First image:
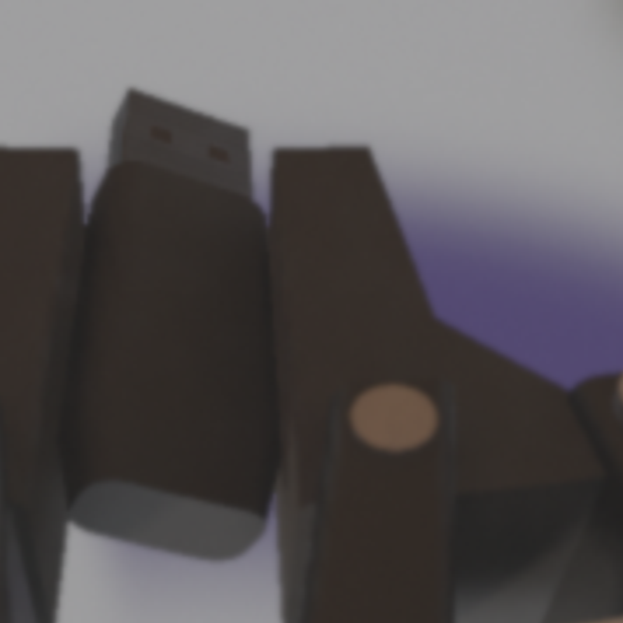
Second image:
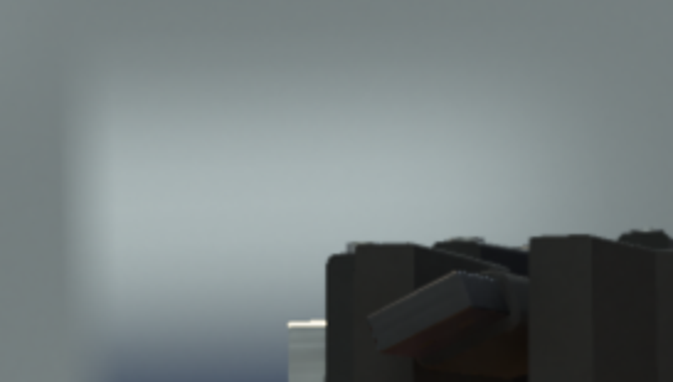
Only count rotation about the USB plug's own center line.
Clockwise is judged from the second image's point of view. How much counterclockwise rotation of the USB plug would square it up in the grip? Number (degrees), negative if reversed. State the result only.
-24
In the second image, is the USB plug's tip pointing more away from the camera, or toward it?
toward
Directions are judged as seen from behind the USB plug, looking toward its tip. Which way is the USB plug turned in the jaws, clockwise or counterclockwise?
clockwise
